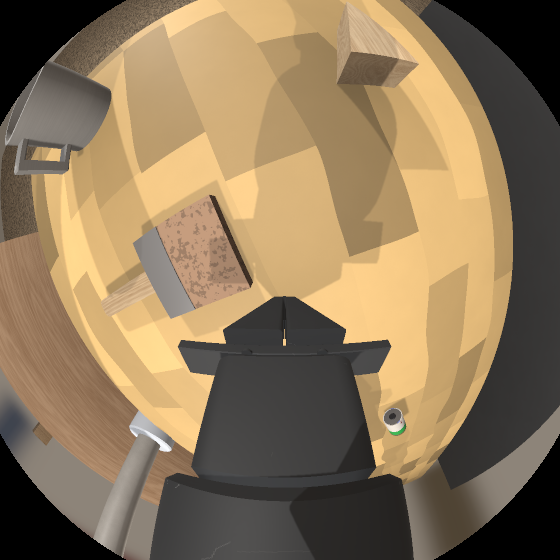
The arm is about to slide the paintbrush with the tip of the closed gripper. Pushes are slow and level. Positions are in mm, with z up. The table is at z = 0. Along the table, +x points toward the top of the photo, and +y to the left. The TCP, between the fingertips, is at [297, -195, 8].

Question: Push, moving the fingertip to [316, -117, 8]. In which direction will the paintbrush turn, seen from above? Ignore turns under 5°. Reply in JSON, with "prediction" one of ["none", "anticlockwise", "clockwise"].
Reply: {"prediction": "anticlockwise"}
